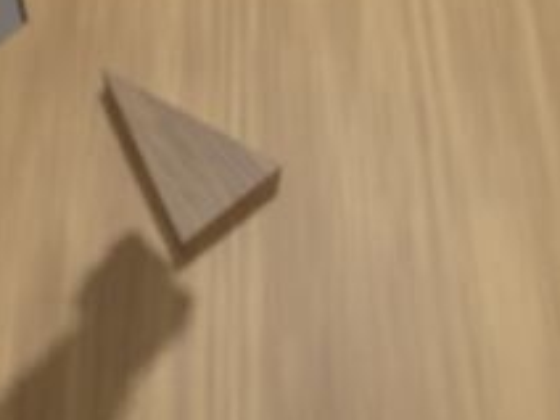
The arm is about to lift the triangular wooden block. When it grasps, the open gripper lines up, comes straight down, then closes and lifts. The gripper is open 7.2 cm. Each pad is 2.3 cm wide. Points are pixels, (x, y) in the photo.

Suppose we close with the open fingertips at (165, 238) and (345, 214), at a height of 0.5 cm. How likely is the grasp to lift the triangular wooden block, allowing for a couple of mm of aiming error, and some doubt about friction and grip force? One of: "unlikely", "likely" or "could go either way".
could go either way
